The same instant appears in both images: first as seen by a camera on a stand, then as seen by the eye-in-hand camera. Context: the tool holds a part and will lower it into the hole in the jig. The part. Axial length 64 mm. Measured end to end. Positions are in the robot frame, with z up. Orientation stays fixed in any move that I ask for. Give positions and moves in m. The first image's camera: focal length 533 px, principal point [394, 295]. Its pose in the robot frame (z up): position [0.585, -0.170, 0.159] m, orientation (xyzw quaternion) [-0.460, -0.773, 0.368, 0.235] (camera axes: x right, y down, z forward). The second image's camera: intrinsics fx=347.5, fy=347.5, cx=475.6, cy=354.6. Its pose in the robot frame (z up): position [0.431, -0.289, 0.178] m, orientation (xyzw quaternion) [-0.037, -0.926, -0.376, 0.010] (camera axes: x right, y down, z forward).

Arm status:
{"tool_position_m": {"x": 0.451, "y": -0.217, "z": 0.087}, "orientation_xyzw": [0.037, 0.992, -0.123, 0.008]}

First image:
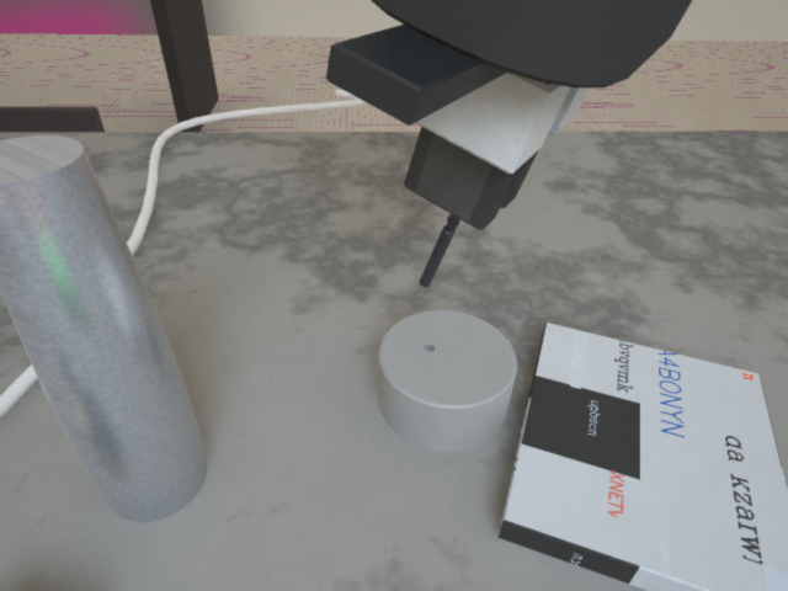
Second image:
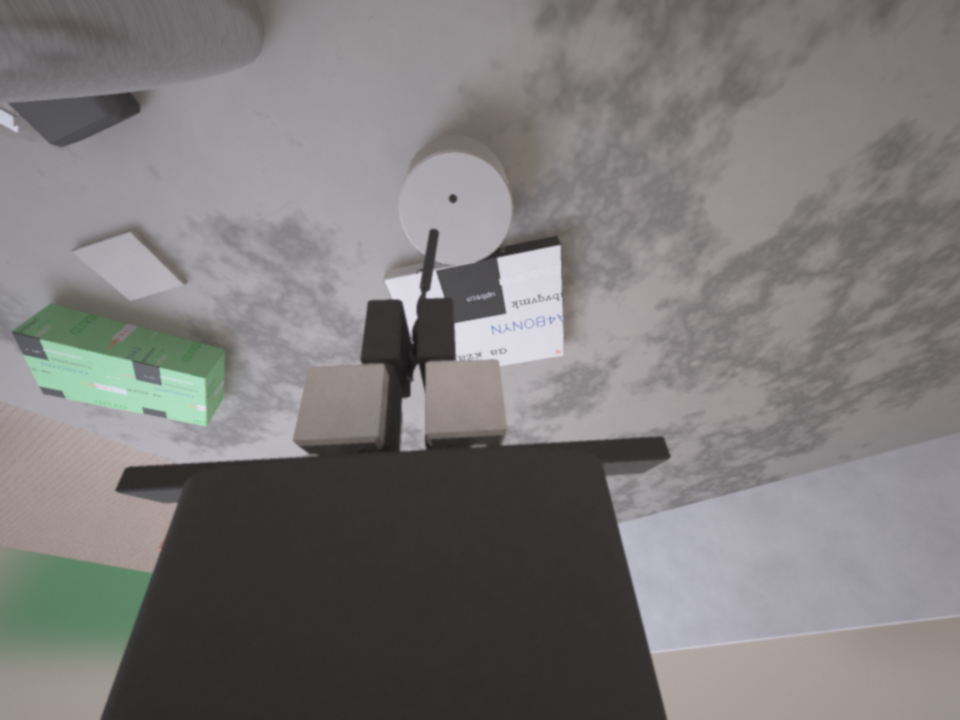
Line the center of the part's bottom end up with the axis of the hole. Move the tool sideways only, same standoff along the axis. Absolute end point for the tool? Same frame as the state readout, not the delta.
{"x": 0.444, "y": -0.216, "z": 0.087}
